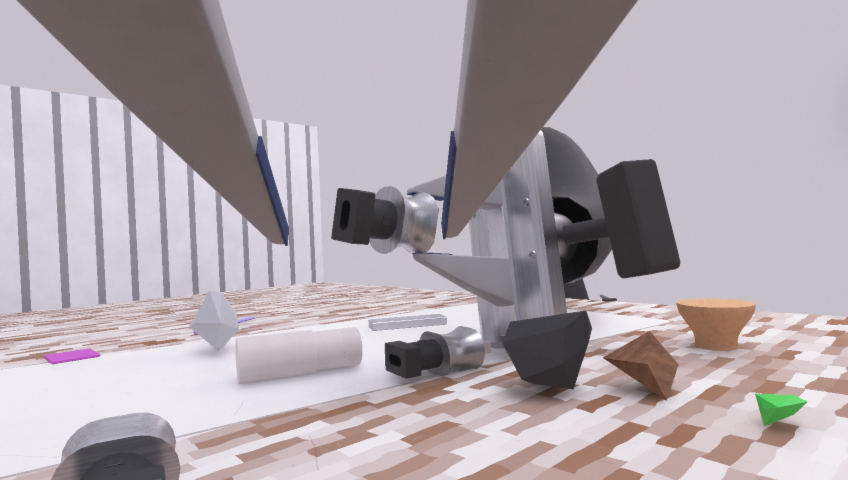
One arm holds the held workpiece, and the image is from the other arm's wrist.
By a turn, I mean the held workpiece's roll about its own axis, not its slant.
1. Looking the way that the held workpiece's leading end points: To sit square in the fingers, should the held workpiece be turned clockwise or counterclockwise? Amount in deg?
clockwise, 18°

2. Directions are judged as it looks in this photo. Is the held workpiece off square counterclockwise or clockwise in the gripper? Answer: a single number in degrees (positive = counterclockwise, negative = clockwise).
-18

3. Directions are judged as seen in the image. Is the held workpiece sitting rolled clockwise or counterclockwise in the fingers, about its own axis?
clockwise

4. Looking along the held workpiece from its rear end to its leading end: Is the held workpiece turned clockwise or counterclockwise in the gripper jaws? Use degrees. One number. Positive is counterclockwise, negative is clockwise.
18
